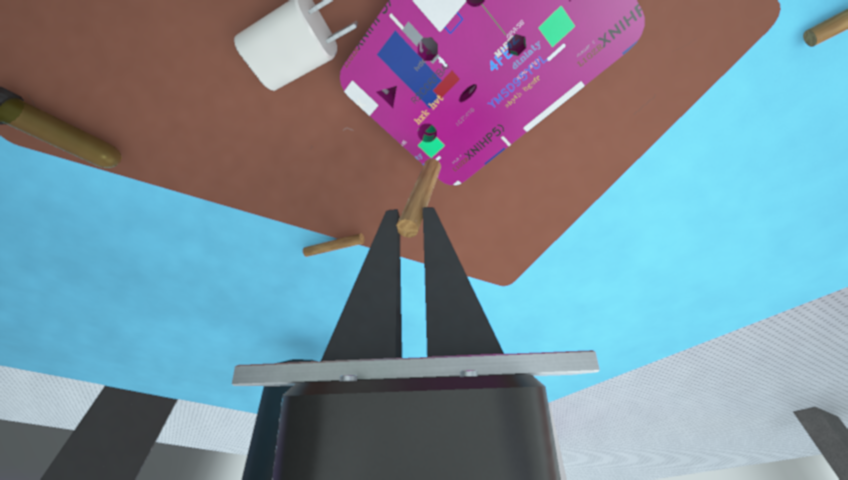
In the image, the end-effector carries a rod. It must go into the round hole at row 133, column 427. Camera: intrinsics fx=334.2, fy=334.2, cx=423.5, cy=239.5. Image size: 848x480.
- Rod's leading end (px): (432, 166)
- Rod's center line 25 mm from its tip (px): (421, 192)
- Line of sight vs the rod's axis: 29 degrees
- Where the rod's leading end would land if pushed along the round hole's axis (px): (436, 149)
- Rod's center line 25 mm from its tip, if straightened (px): (426, 193)
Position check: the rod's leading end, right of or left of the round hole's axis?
Right
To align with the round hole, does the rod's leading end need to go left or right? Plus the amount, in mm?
7 mm left
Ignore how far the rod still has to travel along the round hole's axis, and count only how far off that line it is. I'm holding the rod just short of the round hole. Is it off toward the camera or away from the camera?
It's off away from the camera.
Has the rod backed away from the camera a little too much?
Yes
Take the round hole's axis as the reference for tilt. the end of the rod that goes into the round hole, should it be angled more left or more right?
left
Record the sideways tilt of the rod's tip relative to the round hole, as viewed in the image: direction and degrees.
Right, 4°
